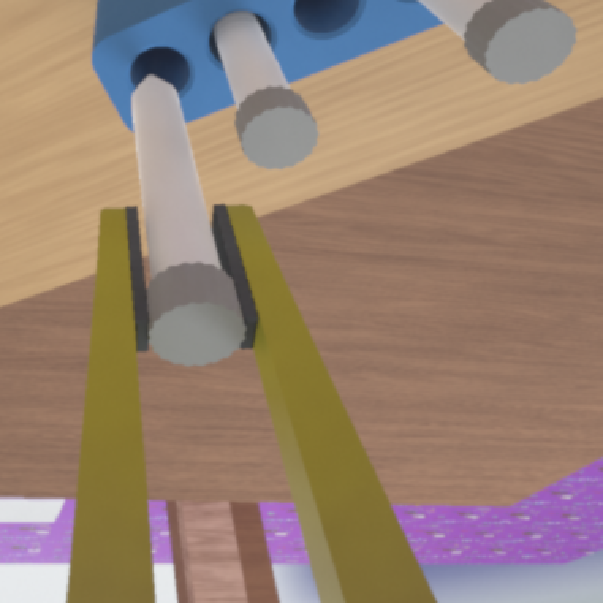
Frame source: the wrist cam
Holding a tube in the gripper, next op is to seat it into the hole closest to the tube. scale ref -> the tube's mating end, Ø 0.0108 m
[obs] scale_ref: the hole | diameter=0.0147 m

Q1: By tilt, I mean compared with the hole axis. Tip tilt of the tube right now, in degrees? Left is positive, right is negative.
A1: +3°

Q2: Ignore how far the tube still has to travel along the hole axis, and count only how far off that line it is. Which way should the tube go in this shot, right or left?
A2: It should go right.

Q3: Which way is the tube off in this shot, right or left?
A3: It's off to the left.
